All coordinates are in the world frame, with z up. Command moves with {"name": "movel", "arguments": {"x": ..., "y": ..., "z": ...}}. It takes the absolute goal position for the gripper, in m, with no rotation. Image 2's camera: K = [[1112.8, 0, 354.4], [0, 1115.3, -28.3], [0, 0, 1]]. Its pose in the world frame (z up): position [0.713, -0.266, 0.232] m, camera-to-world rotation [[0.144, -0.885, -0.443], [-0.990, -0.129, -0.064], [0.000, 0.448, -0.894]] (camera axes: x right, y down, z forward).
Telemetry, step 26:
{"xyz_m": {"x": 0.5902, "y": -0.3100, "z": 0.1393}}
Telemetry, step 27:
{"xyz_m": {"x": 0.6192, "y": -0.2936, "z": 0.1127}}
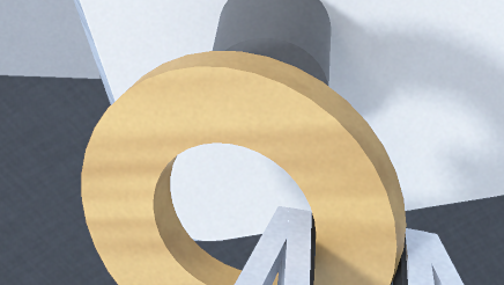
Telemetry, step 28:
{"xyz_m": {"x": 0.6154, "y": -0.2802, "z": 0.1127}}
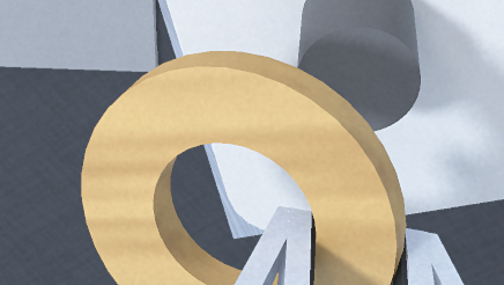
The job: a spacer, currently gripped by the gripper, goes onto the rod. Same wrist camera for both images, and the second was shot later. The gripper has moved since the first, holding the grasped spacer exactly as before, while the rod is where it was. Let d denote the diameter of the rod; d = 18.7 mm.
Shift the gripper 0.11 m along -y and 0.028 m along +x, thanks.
{"name": "movel", "arguments": {"x": 0.6434, "y": -0.3902, "z": 0.1127}}
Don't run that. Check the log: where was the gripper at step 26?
{"x": 0.5902, "y": -0.3100, "z": 0.1393}
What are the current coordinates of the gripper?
{"x": 0.6154, "y": -0.2802, "z": 0.1127}
